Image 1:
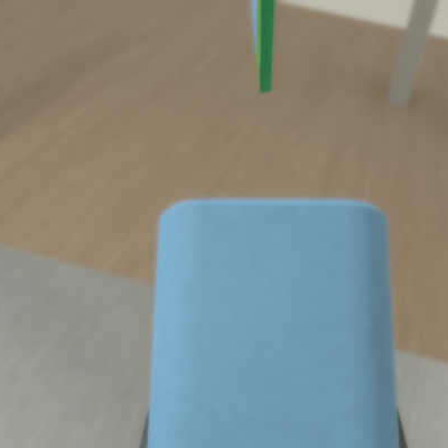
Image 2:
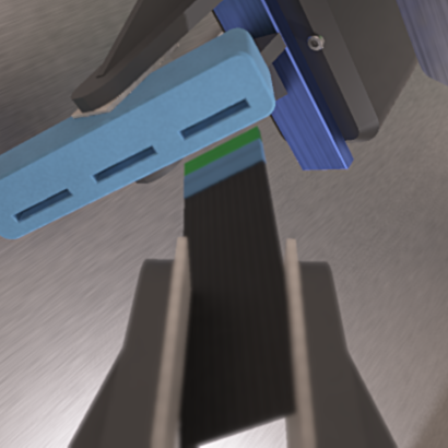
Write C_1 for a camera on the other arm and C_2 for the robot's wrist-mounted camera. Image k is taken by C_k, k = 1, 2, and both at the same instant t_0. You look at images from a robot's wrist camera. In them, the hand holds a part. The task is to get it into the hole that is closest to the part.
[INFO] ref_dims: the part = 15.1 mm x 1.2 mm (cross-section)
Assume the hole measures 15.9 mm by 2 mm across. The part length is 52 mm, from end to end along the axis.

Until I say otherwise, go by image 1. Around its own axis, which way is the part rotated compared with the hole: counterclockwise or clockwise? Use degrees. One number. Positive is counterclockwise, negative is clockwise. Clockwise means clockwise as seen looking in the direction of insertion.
2
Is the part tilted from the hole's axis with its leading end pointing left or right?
Right
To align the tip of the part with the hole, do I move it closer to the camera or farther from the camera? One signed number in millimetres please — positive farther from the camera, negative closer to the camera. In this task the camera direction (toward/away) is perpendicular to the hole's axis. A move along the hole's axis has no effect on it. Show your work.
Image 1: leading end at [266, 45], hole at [241, 252]
Image 2: leading end at [221, 147], hole at [213, 119]
Let g be the gap along the axis, d the offset away from image 1's camera, and s the offset to the right in image 1
s ≈ 2.1 mm
In image 1 it looks 18.5 mm out along the axis: 0.96 g - 0.27 d + 0.01 s = 18.5
In image 2 it looks 1.6 mm across the axis (right is positive): -0.83 d - 0.56 s = 1.6
Solving: g = 18.3 mm, d = -3.3 mm
Answer: 3.3
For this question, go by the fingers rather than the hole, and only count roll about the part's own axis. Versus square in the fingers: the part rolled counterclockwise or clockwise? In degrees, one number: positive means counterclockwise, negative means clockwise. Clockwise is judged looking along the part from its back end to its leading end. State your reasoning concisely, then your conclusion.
Across its leading end, its midline runs from [260, 46] to [273, 45]
Square in the fingers, that would run from [261, 48] to [272, 43]
So it's rolled about 30° counterclockwise
Answer: 30
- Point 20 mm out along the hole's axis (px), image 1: [244, 51]
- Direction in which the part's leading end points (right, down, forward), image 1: [0.10, 0.97, -0.24]
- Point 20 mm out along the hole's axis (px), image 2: [211, 169]
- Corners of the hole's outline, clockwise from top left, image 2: [178, 132], [244, 98], [249, 106], [183, 139]
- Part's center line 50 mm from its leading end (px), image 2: [240, 414]
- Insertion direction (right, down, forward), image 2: [-0.01, -0.55, 0.84]
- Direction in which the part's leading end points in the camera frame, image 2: [-0.06, -0.62, 0.79]
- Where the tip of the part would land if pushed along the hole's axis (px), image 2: [222, 104]
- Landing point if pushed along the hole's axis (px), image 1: [266, 241]
